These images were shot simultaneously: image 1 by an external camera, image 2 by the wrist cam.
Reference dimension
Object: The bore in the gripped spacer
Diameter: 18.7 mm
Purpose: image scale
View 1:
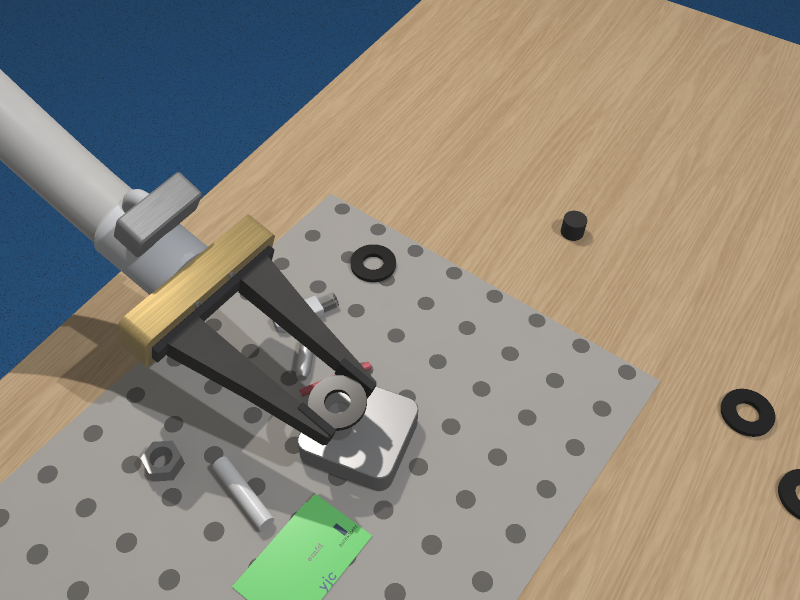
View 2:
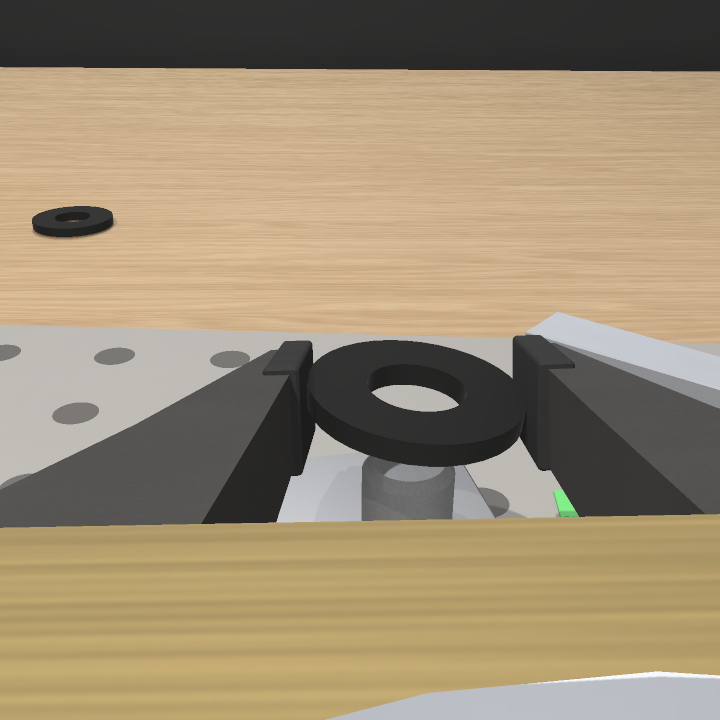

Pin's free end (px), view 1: (338, 411)
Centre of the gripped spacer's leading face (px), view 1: (337, 404)
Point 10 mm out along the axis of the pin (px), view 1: (337, 404)
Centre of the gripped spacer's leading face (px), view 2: (413, 408)
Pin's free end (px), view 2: (408, 461)
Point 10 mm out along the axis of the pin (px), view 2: (410, 416)
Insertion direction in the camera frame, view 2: [-0.01, 0.90, 0.44]
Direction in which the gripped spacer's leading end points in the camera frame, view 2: [-0.10, 0.89, 0.44]
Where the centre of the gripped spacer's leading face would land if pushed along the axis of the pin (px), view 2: (411, 459)
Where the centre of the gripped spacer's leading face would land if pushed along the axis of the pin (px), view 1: (338, 412)

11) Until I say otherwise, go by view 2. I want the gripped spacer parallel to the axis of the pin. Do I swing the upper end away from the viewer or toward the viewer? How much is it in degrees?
0°

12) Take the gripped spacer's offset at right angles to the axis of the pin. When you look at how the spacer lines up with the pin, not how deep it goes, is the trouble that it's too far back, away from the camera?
Yes

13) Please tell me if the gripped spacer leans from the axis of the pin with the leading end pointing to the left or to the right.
Left

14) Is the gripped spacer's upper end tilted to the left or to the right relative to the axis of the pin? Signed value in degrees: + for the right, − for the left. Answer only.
+5
